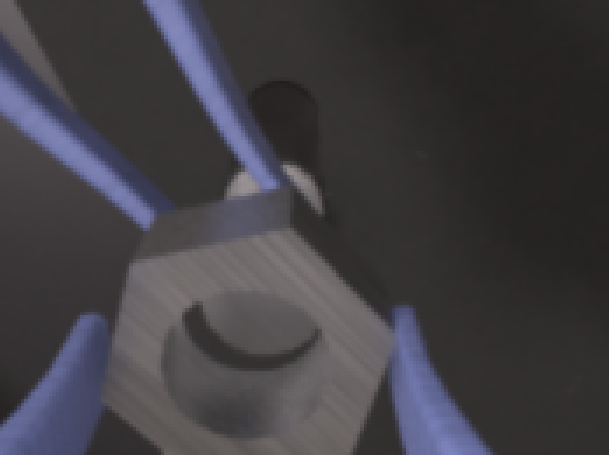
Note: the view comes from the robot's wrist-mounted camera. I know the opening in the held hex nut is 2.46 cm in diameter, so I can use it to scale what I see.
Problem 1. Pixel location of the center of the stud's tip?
(265, 300)
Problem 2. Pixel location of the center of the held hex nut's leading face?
(253, 307)
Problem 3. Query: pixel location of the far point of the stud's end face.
(259, 353)
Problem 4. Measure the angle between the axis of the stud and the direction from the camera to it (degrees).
25
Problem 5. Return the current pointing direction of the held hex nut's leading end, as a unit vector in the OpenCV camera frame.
[-0.02, -0.42, 0.91]
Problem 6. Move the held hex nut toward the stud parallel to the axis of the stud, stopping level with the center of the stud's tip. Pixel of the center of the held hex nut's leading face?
(256, 284)
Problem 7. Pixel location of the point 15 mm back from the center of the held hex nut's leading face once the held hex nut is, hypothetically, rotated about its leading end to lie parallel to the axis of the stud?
(248, 349)
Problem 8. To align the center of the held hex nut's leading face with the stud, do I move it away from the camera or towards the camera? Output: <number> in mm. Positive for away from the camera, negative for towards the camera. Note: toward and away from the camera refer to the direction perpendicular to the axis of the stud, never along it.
2.9
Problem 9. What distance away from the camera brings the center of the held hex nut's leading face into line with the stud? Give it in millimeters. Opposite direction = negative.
2.9
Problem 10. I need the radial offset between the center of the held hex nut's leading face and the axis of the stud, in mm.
3.4
